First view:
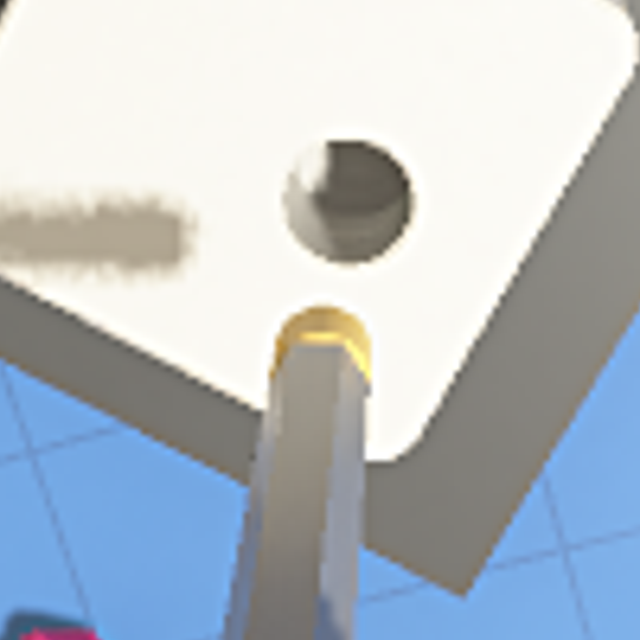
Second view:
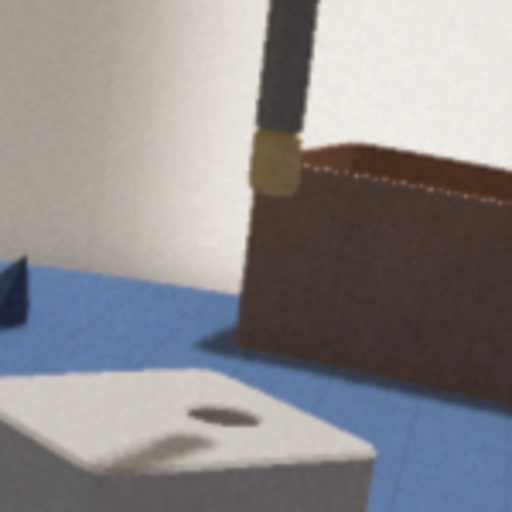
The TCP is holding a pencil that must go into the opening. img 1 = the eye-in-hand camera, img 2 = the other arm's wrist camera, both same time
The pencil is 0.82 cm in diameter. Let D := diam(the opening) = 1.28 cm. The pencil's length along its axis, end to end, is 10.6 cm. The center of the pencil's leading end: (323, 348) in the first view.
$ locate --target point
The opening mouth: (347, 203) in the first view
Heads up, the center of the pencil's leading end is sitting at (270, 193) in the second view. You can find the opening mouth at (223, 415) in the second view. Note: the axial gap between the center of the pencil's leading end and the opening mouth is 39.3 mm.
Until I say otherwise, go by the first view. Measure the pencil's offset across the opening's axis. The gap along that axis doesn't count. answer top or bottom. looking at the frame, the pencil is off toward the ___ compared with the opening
bottom
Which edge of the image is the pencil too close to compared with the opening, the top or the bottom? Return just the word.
bottom
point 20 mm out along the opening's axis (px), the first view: (337, 251)
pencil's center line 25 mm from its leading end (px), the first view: (312, 438)
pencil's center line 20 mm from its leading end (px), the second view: (285, 74)
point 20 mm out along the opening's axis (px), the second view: (237, 302)
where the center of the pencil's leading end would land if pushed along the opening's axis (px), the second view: (242, 420)
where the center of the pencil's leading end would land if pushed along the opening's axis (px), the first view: (343, 240)
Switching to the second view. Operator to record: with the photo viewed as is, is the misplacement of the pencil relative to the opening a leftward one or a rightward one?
Rightward
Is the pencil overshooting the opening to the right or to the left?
right
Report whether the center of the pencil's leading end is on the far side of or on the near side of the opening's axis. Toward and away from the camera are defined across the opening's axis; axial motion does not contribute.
near side
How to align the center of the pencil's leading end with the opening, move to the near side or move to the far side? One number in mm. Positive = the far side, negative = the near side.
2
